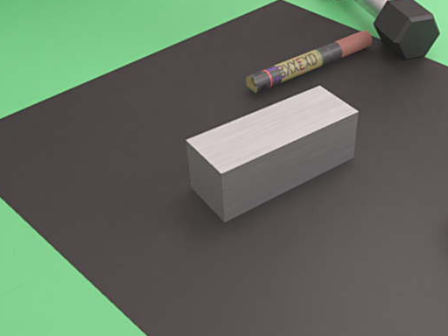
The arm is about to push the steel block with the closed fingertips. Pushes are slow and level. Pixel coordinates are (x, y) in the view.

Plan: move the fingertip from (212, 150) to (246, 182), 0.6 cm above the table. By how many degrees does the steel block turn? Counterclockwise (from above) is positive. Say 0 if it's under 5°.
25
